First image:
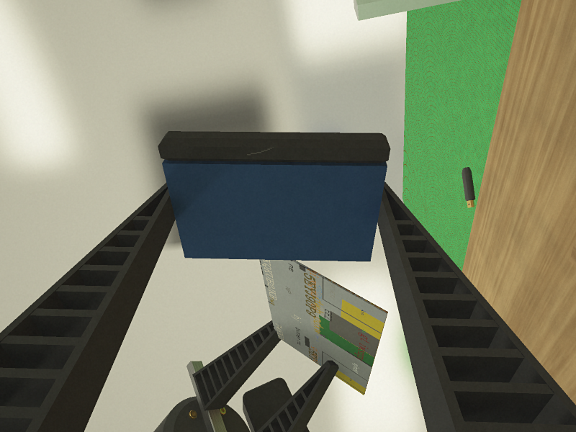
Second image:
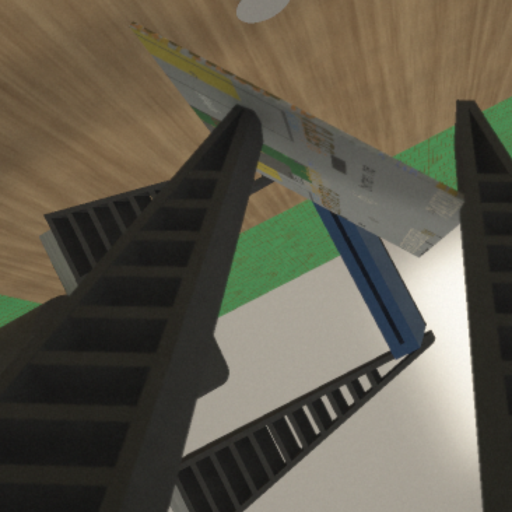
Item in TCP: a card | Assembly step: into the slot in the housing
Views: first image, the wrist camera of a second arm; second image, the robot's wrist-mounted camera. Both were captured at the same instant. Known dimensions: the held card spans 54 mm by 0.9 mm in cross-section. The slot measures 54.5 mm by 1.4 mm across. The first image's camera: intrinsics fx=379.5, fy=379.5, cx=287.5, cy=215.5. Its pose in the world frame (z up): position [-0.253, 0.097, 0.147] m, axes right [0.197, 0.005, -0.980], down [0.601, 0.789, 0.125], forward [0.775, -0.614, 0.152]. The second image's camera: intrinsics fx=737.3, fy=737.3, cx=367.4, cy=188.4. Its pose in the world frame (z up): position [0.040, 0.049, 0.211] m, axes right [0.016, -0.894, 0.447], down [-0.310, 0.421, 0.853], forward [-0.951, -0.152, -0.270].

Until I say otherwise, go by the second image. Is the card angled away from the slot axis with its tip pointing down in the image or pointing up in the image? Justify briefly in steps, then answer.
Tip at (324, 205)
50 mm back along its center line: (314, 165)
If it were straight, that would be at (275, 202)
The difference has a component of 36.8 px up in the image
At about 5.44 px/mm, that's 36.8 / 5.44 = 6.8 mm
Its rear end leans asin(6.8 / 50) = 8° that way, so its tip points down in the image
Answer: Down
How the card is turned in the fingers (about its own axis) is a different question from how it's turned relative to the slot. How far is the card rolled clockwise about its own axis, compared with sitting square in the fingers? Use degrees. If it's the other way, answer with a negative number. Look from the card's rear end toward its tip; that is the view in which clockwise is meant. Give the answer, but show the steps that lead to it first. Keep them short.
Across its tip, its midline runs from (235, 158) to (415, 253)
Square in the fingers, that would run from (221, 203) to (426, 208)
So it's rolled about 27° clockwise
Answer: 27
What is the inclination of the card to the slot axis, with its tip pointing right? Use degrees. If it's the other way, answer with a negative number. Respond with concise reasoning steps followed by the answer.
Tip at (324, 205)
50 mm back along its center line: (314, 165)
If it were straight, that would be at (275, 202)
The difference has a component of 38.2 px right
At about 5.34 px/mm, that's 38.2 / 5.34 = 7.2 mm
Its rear end leans asin(7.2 / 50) = 8° that way, so its tip points left
Answer: -8
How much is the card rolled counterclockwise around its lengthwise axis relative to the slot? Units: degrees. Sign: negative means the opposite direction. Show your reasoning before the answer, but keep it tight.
Across its tip, its midline runs from (235, 158) to (415, 253)
Matched to the slot, that would run from (278, 117) to (372, 296)
So it's rolled about 34° counterclockwise
Answer: 34
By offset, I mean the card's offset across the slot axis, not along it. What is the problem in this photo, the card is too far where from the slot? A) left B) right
A
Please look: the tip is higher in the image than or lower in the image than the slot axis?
Higher
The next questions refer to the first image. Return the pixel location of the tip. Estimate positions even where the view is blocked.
(316, 272)
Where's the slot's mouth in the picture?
(277, 252)
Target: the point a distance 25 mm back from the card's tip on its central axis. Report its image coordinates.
(316, 307)
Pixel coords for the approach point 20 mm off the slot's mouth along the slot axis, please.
(278, 292)
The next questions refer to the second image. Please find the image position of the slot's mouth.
(353, 250)
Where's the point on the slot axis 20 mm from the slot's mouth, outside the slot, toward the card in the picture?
(341, 255)
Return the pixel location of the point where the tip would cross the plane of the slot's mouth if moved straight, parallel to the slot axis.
(330, 206)
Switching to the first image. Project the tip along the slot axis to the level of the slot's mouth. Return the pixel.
(317, 252)
